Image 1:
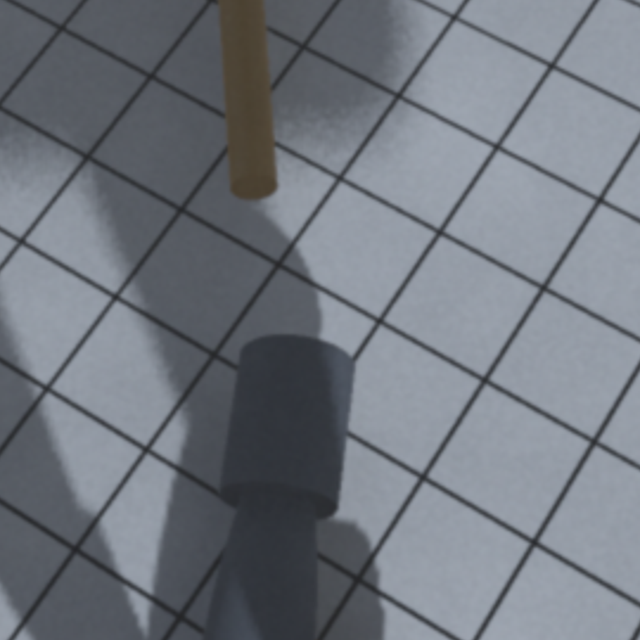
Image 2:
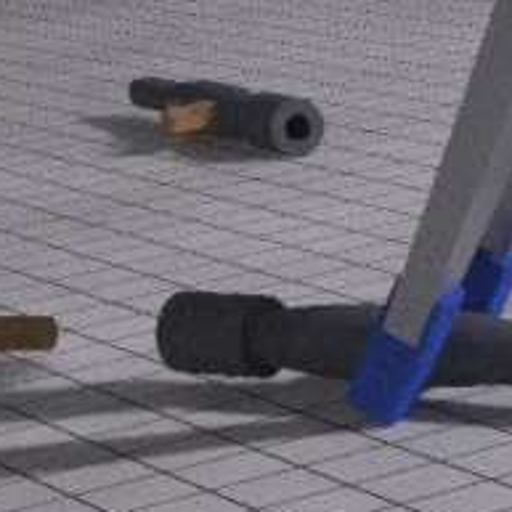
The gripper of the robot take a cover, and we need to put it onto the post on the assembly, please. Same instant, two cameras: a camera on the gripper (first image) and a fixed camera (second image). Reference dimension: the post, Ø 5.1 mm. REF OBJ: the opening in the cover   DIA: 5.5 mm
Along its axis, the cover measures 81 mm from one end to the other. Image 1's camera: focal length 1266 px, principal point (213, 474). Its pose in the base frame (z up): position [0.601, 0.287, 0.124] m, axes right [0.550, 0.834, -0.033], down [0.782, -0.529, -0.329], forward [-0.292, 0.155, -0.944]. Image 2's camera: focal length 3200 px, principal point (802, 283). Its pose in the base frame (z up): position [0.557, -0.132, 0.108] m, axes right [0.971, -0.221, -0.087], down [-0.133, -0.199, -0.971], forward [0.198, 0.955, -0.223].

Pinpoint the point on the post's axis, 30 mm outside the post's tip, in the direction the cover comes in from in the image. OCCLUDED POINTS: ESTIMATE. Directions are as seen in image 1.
(272, 455)

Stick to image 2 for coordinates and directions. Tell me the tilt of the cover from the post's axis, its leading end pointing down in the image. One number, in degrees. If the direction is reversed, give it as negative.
-3.2

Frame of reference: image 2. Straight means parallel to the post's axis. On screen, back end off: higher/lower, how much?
Lower, 3.2°

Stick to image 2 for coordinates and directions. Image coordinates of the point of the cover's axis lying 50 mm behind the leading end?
(470, 349)

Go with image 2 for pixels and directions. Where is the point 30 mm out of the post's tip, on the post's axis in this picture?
(236, 331)

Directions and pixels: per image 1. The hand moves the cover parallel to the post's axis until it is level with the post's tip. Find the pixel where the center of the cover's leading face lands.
(284, 189)

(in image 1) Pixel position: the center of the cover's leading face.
(297, 358)

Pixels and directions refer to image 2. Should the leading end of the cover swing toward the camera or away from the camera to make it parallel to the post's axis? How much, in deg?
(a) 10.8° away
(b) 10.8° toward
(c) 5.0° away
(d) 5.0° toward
b

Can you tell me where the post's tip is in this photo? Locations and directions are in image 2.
(48, 333)

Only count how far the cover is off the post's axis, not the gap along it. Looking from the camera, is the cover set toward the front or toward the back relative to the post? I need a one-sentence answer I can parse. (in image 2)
It is set toward the back.

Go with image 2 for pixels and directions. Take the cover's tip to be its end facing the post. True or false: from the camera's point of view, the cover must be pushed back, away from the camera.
False

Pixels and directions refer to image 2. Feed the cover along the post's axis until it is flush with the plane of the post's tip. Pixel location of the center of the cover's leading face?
(61, 332)

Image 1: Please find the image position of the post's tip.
(254, 187)

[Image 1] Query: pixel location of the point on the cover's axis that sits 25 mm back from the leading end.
(264, 599)

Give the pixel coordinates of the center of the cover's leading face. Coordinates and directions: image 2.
(181, 331)
